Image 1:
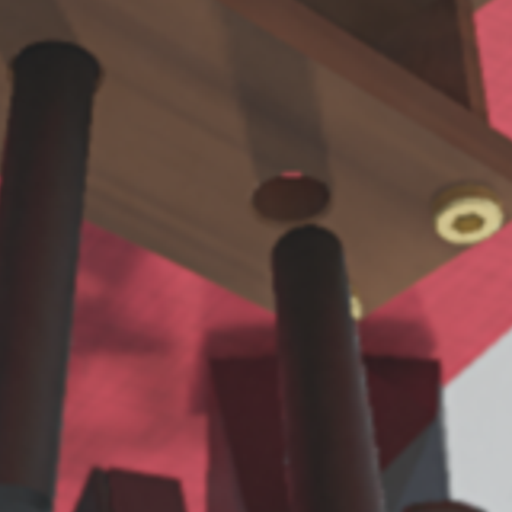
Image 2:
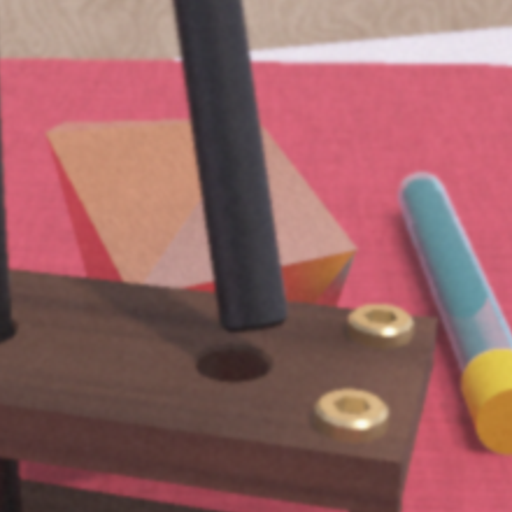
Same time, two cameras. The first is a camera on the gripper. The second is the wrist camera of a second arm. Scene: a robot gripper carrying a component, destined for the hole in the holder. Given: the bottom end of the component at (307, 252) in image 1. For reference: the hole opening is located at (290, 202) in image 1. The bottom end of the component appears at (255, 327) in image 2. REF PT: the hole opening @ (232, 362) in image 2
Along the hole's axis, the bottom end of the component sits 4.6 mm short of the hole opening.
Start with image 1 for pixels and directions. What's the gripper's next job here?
Tilt the component's tail end 2 degrees to the left and 22 degrees further from the camera, pivoting on its tip. Move the component 1.4 mm to the left and 1.9 mm nearer to the camera. Then slide it straight in.
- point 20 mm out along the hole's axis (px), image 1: (295, 387)
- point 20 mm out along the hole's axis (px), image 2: (235, 182)
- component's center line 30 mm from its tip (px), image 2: (212, 35)
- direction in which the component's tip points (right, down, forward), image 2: [0.15, 0.99, 0.04]
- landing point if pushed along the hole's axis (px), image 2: (254, 367)
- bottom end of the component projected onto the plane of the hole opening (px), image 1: (305, 214)
